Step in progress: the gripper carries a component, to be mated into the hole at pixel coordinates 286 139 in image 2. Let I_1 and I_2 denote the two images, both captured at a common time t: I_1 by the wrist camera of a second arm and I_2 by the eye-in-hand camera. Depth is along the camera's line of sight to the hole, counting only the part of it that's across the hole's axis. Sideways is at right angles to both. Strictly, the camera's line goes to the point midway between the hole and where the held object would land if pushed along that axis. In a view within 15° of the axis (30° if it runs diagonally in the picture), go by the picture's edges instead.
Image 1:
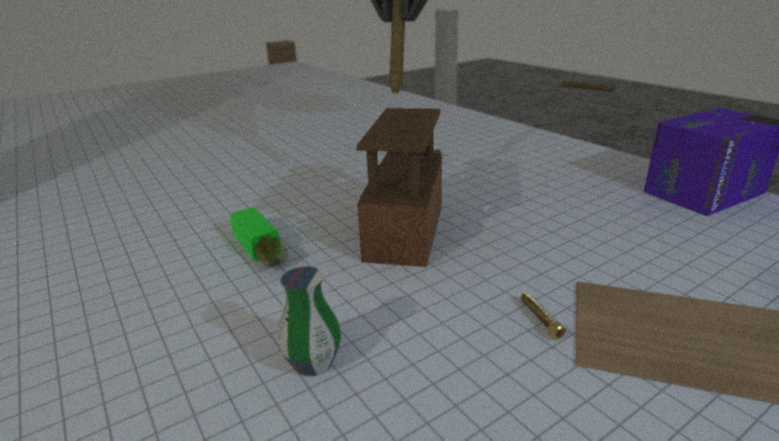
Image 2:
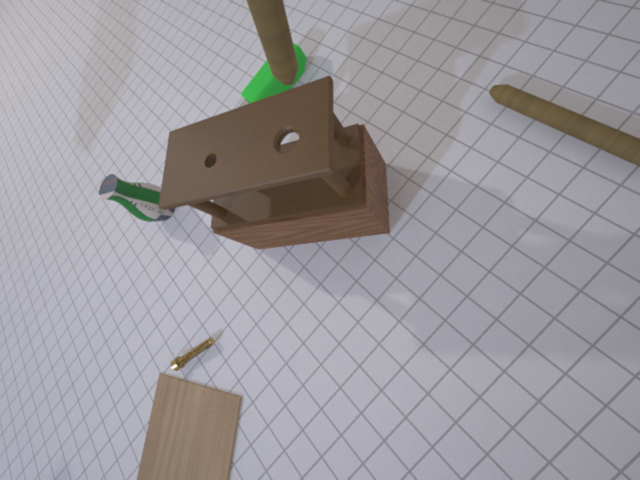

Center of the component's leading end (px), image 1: (395,92)
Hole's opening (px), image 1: (413,114)
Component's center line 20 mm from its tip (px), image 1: (397,53)
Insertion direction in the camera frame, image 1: [0.03, 0.90, 0.44]
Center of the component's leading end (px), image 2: (288,80)
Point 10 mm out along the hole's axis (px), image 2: (266,119)
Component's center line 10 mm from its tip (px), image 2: (279,49)
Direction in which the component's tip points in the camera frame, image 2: [0.12, 0.26, 0.96]
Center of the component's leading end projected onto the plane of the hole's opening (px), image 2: (305,103)
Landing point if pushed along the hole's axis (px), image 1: (396,111)
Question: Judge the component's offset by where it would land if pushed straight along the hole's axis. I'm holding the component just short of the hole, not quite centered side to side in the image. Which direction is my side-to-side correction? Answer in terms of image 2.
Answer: Leftward.
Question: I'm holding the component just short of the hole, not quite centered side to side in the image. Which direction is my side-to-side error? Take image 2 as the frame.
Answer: Rightward.
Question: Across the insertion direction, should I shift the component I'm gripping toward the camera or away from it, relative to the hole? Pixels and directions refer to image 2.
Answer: I should shift it toward the camera.
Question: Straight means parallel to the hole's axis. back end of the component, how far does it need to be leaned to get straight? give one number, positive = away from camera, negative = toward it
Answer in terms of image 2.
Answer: +12°
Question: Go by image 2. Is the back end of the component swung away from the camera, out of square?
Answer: No
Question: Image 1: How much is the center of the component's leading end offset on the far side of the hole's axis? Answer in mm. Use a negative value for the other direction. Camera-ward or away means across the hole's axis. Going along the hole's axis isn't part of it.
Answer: +7.8
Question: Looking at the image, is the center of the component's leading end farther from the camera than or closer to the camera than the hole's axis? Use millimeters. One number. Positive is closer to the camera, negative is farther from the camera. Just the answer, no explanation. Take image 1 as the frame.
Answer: -7.8
